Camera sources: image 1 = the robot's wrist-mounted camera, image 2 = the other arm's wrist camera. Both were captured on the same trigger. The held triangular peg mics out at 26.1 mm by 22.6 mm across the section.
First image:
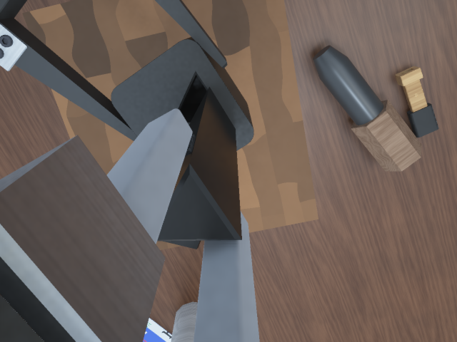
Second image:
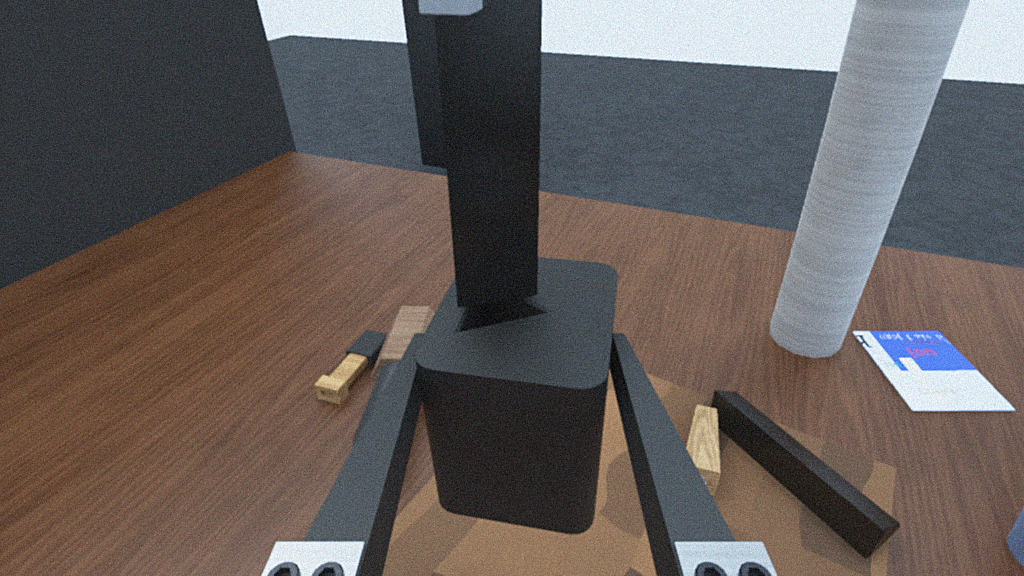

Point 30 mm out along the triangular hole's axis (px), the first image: (193, 120)

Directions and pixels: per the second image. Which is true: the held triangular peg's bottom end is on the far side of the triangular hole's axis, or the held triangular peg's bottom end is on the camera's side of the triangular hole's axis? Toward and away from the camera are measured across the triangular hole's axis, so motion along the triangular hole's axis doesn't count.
Far side

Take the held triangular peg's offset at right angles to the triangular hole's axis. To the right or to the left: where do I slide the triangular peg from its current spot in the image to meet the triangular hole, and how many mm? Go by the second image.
To the right, 1.0 mm

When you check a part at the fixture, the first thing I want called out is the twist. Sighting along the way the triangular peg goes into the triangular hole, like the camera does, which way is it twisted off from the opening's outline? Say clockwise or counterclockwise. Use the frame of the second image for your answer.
clockwise
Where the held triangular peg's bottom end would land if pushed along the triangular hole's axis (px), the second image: (492, 292)
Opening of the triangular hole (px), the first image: (198, 106)
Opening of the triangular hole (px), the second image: (496, 305)

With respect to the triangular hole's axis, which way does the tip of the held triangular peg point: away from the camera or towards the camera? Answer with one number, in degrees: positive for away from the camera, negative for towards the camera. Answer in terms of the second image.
-1
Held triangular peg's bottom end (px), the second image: (492, 291)
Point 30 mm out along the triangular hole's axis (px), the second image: (492, 221)
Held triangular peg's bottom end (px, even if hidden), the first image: (210, 114)
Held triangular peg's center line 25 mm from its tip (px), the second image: (490, 223)

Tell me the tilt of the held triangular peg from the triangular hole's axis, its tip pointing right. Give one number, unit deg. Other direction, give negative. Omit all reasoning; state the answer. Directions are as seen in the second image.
-1
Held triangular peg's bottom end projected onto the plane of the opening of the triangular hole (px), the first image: (210, 114)
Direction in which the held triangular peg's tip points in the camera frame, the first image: [0.00, -0.38, 0.93]
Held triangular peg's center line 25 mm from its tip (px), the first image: (208, 127)
